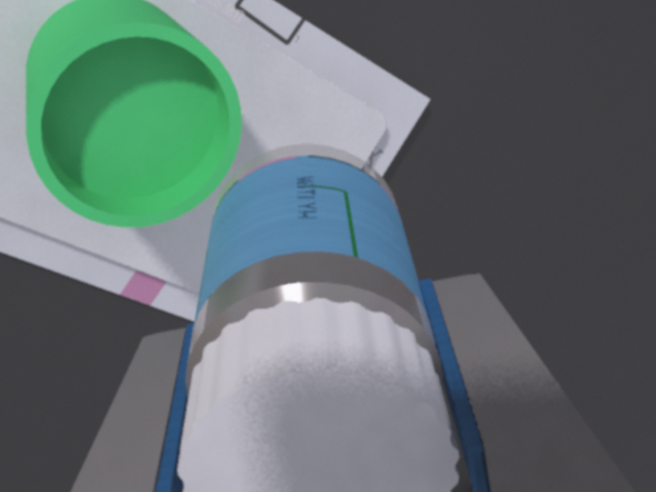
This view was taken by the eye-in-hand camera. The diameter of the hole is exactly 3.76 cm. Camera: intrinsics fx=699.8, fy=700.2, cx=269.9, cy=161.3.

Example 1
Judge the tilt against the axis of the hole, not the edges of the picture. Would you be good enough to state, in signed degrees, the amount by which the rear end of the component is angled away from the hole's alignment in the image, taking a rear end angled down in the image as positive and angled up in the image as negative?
+6°
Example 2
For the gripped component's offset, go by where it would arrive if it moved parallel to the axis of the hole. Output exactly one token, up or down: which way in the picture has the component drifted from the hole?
down
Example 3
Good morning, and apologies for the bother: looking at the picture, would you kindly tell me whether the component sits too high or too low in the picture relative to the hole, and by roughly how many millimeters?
Too low, by 12.8 mm
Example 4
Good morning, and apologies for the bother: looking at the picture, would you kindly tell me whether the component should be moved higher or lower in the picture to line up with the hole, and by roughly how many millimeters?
Higher, by 12.8 mm
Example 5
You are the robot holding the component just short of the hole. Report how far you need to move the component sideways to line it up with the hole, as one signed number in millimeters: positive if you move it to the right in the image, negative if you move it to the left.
-26.2 mm
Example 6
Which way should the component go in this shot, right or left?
It should go left.
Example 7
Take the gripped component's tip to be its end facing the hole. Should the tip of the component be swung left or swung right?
It should be swung left.
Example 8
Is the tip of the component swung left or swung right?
It's swung right.
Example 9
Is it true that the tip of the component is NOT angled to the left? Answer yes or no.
yes
